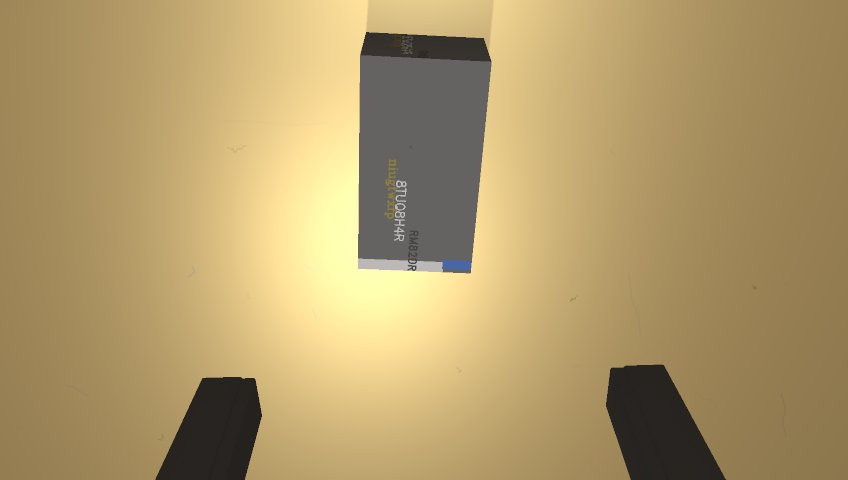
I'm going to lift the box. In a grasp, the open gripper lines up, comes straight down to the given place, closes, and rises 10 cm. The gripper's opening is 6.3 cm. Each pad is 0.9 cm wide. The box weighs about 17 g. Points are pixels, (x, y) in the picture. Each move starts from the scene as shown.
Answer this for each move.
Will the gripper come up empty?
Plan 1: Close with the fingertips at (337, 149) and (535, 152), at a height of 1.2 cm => No
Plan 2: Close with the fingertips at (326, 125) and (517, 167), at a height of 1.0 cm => No
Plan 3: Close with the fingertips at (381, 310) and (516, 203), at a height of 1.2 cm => Yes
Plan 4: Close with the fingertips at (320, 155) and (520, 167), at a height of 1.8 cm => No
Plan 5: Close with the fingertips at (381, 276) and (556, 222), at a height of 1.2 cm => Yes
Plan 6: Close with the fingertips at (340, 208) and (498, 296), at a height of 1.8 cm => Yes
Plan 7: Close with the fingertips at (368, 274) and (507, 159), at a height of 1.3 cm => Yes
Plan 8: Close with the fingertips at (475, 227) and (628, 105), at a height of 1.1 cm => Yes
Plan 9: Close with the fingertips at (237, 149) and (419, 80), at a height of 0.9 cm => Yes
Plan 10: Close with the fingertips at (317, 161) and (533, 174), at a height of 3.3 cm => Yes
